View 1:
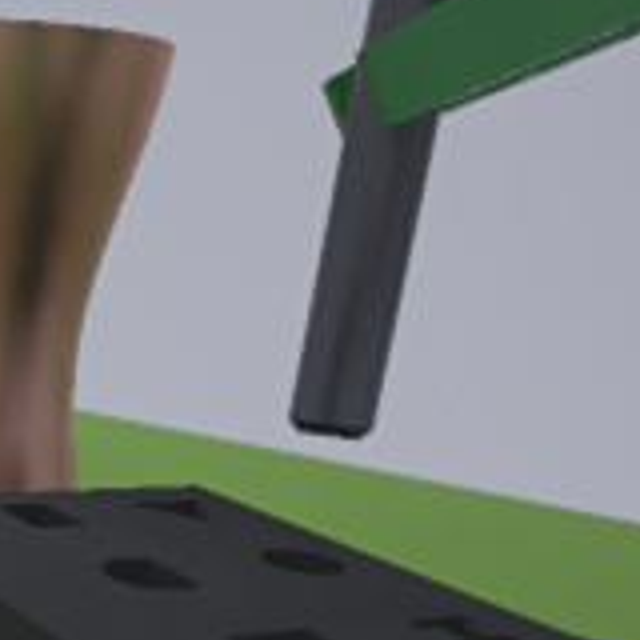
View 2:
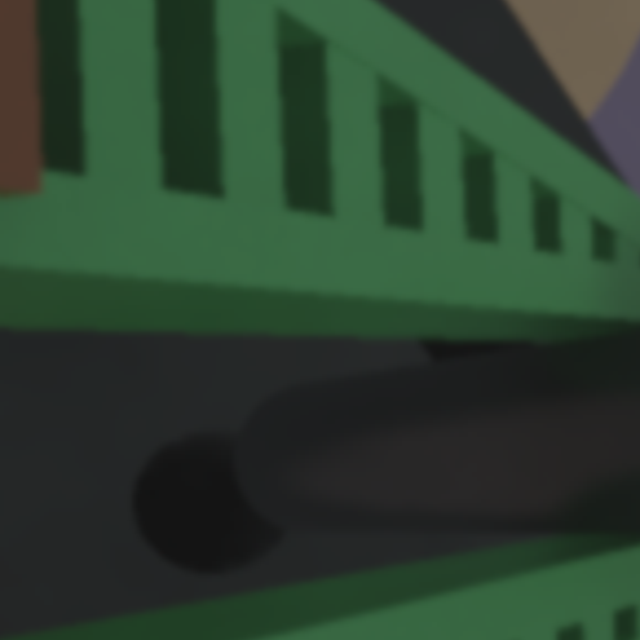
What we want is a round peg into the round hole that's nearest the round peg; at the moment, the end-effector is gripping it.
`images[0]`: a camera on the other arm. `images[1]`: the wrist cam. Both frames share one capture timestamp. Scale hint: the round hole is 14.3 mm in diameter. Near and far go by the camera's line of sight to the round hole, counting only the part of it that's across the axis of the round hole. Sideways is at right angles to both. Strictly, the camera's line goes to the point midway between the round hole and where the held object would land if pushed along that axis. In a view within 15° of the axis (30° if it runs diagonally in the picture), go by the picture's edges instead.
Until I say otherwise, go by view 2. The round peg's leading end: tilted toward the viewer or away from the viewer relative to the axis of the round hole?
Away
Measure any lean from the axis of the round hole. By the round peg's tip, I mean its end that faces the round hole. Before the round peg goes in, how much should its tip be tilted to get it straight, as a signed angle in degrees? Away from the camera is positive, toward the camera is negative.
-6°
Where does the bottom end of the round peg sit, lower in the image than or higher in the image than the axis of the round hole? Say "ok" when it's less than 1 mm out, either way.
ok
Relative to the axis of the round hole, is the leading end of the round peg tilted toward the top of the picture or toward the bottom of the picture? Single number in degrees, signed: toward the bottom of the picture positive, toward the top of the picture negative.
-8
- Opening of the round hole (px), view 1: (302, 561)
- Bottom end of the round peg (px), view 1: (327, 437)
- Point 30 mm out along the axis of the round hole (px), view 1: (338, 382)
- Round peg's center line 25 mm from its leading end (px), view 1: (360, 278)
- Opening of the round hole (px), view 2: (216, 501)
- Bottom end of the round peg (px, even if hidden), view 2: (309, 457)
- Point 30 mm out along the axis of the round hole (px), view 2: (353, 440)
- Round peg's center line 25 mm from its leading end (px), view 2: (434, 447)
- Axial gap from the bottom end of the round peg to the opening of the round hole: 21 mm
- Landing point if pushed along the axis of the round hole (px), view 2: (216, 498)
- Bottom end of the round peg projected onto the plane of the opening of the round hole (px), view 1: (302, 562)
